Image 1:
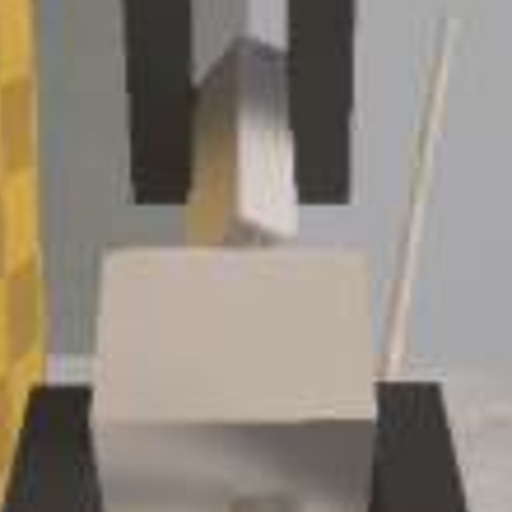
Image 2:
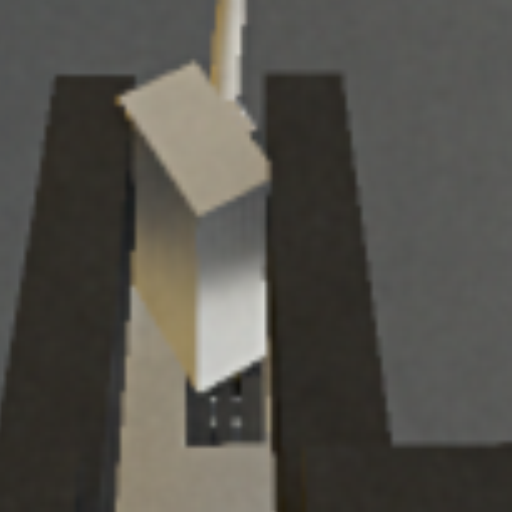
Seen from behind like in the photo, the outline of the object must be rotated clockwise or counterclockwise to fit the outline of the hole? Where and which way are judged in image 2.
clockwise

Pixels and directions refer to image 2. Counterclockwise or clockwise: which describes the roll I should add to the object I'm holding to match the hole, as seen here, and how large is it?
Clockwise, 30°.

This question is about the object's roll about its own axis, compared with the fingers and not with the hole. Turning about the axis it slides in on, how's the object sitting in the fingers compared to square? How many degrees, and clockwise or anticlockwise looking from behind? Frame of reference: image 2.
30 degrees anticlockwise

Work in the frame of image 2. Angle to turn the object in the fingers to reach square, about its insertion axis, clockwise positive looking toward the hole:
+30°

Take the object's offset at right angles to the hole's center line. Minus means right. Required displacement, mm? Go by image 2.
-2.8 mm

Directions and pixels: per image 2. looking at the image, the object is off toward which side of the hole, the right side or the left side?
the left side

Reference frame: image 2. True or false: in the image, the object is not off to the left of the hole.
False
